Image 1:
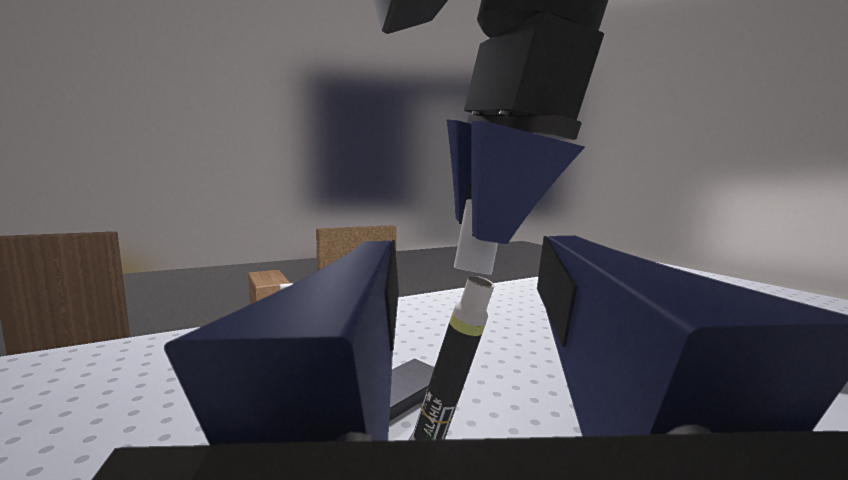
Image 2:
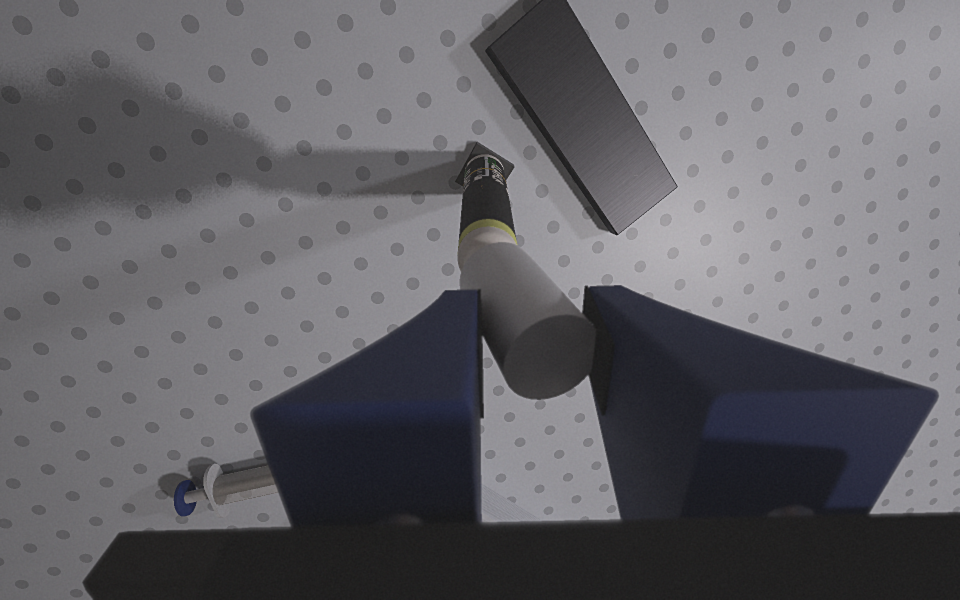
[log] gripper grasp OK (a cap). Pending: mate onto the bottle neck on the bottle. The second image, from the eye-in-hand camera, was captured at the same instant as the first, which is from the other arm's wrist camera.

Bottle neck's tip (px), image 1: (481,281)
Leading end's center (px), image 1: (472,270)
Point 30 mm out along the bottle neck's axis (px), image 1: (502,220)
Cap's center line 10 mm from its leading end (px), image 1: (476,249)
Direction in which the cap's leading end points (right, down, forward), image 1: [-0.18, 0.98, 0.01]
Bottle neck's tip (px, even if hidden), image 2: (489,289)
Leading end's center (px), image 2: (496,277)
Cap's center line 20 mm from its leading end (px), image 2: (528,323)
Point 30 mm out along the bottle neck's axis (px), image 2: (493,370)
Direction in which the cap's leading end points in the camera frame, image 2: [-0.27, -0.48, 0.83]
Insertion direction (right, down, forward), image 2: [0.00, -0.53, 0.85]
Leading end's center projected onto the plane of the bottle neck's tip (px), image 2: (496,270)
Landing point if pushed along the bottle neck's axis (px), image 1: (470,278)
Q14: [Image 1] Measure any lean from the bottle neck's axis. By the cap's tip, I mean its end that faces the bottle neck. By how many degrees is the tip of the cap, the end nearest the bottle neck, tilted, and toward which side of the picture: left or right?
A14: 8° to the right
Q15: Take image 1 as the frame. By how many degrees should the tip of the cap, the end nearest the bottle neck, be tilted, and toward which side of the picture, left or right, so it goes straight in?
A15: 8° to the left
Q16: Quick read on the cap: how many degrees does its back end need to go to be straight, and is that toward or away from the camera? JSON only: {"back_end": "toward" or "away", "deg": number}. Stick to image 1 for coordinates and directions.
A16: {"back_end": "toward", "deg": 14}
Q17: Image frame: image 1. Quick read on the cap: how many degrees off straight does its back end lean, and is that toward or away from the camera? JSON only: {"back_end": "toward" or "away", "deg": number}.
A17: {"back_end": "away", "deg": 14}
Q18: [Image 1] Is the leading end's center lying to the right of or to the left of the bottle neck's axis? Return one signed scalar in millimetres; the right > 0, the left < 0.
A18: -5
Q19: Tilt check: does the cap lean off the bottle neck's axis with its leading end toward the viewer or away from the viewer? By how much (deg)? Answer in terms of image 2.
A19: 1° away
